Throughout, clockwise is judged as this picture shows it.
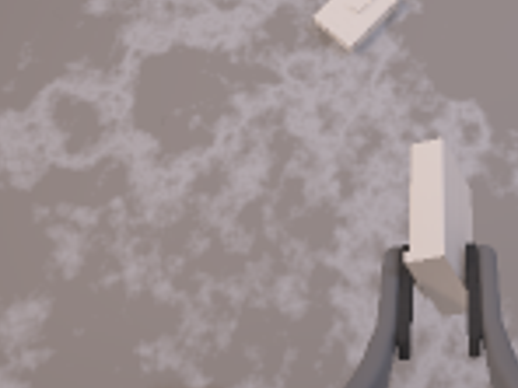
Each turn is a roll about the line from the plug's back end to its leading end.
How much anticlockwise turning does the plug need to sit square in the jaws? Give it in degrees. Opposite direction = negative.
-17

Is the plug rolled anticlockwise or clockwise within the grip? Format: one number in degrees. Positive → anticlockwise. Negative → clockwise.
17
